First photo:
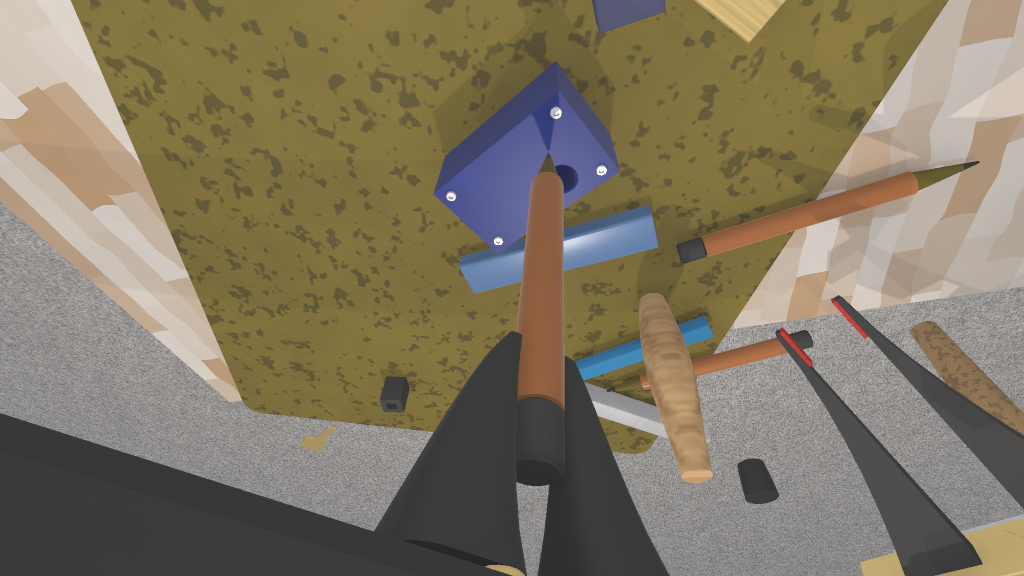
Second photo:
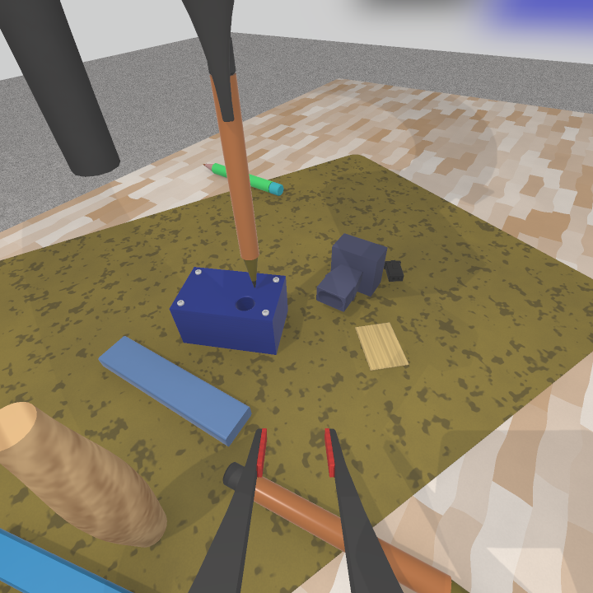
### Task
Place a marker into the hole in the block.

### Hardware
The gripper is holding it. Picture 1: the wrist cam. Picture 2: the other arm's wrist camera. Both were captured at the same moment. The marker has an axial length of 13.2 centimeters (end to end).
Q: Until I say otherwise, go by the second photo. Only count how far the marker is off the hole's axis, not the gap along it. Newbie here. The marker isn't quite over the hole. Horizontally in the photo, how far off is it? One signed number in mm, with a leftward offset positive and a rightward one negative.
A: -7.9 mm
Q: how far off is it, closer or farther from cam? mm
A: farther, 10.9 mm
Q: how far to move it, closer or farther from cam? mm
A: closer, 10.9 mm
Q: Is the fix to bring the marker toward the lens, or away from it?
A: Toward the lens, 10.9 mm.
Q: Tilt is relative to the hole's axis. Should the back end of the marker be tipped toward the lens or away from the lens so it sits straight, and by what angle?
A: Toward the lens, 2.8°
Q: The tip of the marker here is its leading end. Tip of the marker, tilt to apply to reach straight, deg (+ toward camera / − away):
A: -2.8°
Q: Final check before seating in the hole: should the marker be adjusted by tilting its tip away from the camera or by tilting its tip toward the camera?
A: It should be adjusted by tilting its tip 2.8° away from the camera.
